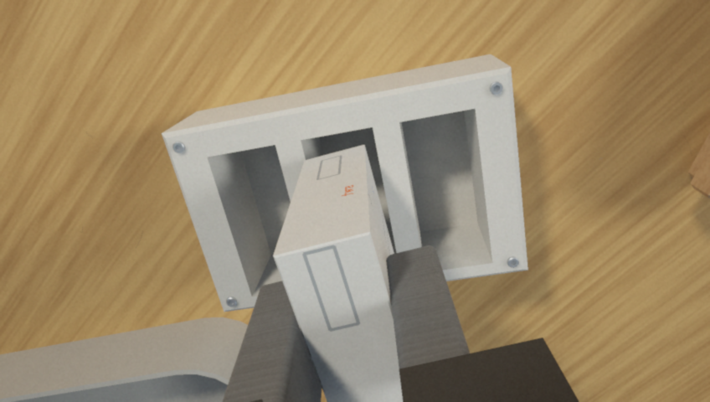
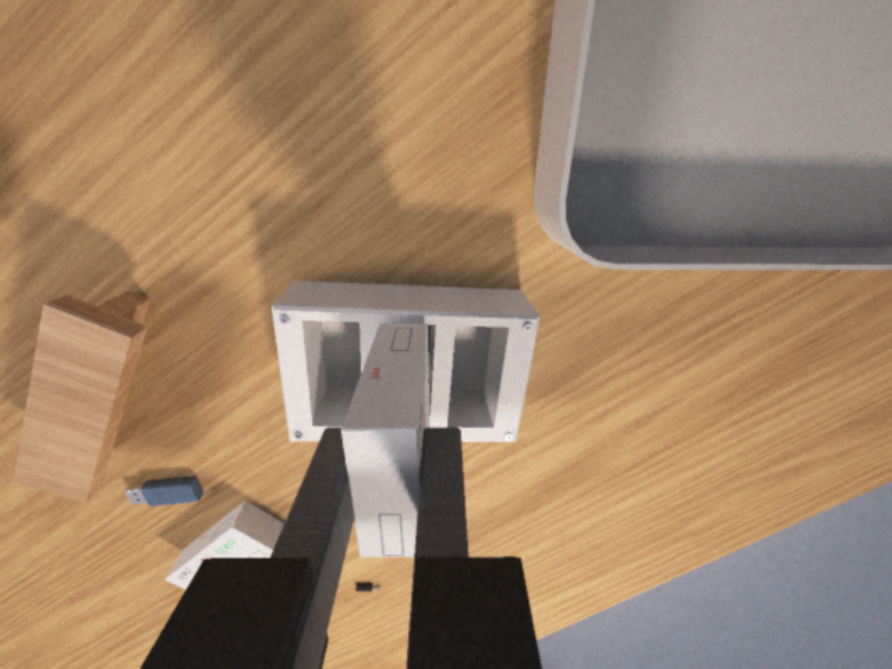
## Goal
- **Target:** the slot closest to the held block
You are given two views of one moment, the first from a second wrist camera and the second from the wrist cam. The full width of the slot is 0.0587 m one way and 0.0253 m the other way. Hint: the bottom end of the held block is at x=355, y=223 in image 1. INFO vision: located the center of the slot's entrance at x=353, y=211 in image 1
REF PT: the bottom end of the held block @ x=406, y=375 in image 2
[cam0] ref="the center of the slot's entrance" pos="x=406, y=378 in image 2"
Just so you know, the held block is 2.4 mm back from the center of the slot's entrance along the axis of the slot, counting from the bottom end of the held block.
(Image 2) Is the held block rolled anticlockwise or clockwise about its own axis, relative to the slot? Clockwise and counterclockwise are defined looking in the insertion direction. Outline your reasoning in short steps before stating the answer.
Across its leading end, its midline runs from x=385, y=375 to x=427, y=374
Matched to the slot, that would run from x=384, y=373 to x=427, y=376
So it's rolled about 4° anticlockwise
=> anticlockwise

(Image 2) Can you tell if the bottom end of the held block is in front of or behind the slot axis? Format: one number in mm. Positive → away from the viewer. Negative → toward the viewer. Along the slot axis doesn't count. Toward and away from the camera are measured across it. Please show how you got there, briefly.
Image 2: leading end at x=406, y=375, slot at x=406, y=378
Image 1: leading end at x=355, y=223, slot at x=353, y=211
Let g be the gap along the axis, d the offset away from image 2's camera, and s the offset to the right in image 2
s ≈ -0.2 mm
In image 2 it looks -1.9 mm out along the axis: 0.53 g + 0.85 d = -1.9
In image 1 it looks 4.1 mm out along the axis: 0.4 g - 0.86 d + 0.31 s = 4.1
Solving: g = 2.4 mm, d = -3.7 mm
=> -3.7

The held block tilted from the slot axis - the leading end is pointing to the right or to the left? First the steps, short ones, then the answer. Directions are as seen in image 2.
Leading end at x=406, y=375
50 mm back along its center line: x=394, y=448
If it were straight, that would be at x=403, y=447
The difference has a component of 9.3 px to the left
At about 2.79 px/mm, that's 9.3 / 2.79 = 3.3 mm
Its tail end leans asin(3.3 / 50) = 4° that way, so its leading end points to the right
=> right

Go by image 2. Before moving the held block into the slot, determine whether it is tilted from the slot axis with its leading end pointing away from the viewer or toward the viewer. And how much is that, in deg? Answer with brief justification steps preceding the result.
Leading end at x=406, y=375
50 mm back along its center line: x=394, y=448
If it were straight, that would be at x=403, y=447
The difference has a component of 1.2 px away from the viewer
At about 2.15 px/mm, that's 1.2 / 2.15 = 0.6 mm
Its tail end leans asin(0.6 / 50) = 1° that way, so its leading end points toward the viewer
=> toward, 1 degree

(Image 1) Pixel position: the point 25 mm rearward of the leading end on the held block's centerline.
x=355, y=254

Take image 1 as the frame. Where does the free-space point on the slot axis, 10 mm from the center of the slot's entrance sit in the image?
x=351, y=222

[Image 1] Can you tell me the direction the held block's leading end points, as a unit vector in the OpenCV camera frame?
[0.00, -0.37, 0.93]

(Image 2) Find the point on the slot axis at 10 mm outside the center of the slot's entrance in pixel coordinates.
x=406, y=390

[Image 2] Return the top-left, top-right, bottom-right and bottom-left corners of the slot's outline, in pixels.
x=380, y=323, x=435, y=324, x=429, y=427, x=380, y=426

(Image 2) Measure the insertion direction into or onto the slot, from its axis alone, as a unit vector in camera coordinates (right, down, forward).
[-0.07, -0.43, 0.90]

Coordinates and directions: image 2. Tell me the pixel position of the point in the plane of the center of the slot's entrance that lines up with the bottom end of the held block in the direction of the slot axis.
x=406, y=372

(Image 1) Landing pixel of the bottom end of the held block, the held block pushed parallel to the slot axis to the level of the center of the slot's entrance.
x=355, y=220

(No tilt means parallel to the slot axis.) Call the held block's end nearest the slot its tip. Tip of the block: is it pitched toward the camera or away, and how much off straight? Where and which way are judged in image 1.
Away, 2°

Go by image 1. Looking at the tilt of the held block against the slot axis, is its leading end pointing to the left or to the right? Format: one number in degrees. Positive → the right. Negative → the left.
-3

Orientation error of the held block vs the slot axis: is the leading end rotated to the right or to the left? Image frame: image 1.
left

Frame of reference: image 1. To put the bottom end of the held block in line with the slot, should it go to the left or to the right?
left

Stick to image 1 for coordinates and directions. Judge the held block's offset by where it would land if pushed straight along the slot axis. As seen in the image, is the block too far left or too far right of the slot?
Too far right

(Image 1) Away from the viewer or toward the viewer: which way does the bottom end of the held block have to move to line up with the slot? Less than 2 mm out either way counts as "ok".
toward
